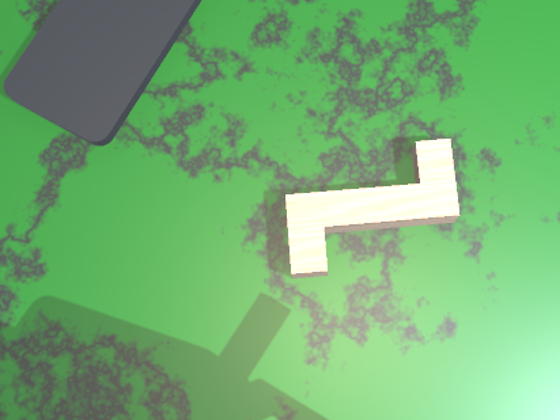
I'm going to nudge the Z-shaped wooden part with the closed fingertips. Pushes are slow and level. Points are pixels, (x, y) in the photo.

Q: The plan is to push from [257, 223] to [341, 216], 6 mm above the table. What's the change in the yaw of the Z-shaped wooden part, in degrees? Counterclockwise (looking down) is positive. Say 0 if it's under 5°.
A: 0
